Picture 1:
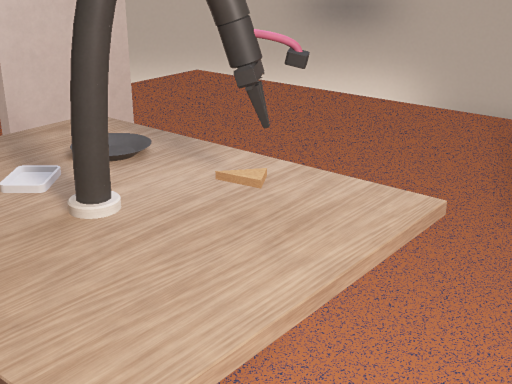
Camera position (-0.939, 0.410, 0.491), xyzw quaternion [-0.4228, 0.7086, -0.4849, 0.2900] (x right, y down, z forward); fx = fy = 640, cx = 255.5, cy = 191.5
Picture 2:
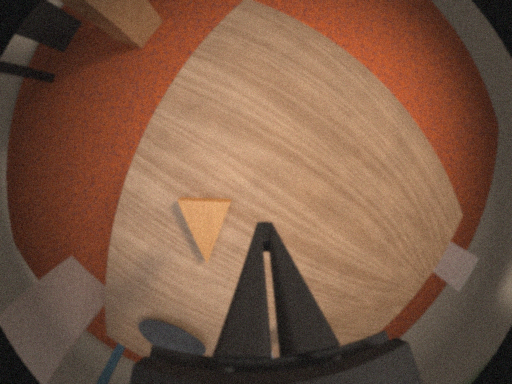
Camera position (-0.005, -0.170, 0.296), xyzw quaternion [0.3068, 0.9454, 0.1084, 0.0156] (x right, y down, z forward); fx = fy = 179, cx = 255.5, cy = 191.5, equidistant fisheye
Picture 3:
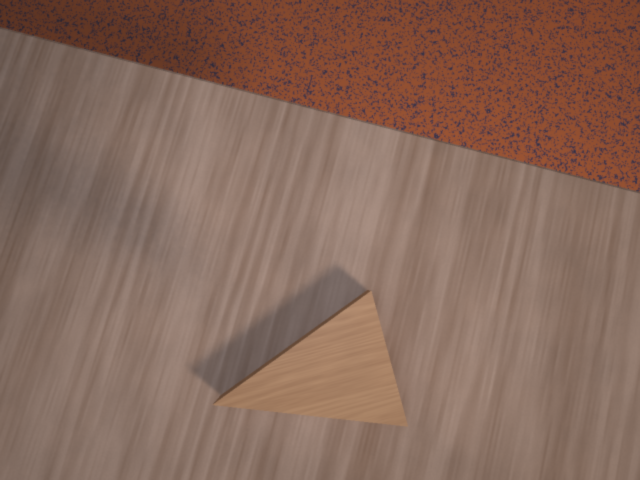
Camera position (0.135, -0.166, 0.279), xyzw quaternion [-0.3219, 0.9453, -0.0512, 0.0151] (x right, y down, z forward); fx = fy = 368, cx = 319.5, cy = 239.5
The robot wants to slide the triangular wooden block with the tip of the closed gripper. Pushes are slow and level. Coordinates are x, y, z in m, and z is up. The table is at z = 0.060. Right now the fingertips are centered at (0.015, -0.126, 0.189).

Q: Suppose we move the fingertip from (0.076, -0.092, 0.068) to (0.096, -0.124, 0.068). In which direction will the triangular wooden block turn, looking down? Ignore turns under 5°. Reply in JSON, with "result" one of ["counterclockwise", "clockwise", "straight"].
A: {"result": "straight"}
